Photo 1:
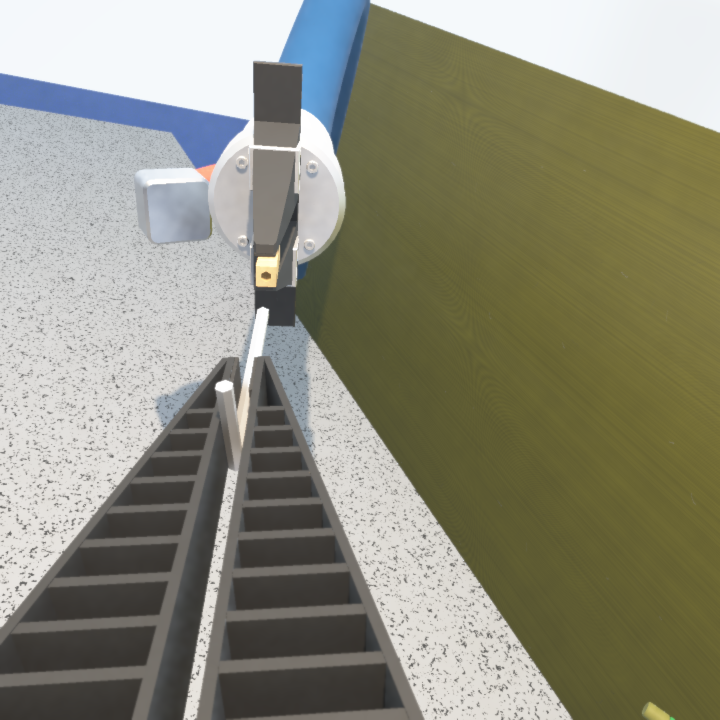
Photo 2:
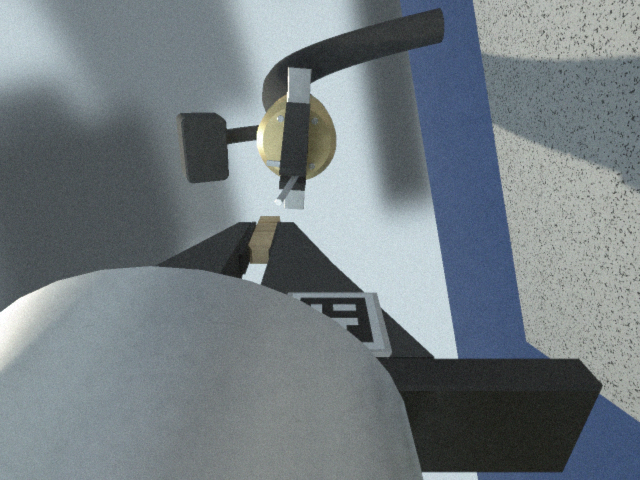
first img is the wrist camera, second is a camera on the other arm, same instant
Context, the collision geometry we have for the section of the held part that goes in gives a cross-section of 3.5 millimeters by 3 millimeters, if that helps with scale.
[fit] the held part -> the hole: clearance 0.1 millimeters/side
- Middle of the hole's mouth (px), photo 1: x=266, y=276
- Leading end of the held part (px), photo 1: x=263, y=311
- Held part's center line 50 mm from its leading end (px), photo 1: x=240, y=436
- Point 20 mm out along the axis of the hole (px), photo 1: x=261, y=302
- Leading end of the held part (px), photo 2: x=278, y=202
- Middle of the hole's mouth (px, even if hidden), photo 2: x=270, y=224
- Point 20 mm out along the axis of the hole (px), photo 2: x=276, y=205
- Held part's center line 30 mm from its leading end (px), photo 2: x=292, y=180
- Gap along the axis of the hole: 26 mm
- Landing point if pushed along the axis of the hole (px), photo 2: x=270, y=227
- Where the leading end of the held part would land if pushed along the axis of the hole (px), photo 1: x=269, y=276
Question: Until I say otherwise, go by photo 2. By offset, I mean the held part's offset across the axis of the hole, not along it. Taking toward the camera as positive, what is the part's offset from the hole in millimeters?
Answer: -1 mm
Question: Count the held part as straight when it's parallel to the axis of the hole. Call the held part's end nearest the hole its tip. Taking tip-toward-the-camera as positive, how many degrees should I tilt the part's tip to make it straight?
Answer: 4 degrees
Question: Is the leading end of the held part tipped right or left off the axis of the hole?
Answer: Left
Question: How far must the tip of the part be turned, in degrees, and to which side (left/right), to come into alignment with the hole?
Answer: 6 degrees, right
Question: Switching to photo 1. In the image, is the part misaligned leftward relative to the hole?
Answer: No
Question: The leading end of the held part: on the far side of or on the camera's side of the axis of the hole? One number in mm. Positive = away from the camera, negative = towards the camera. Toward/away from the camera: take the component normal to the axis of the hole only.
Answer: 0
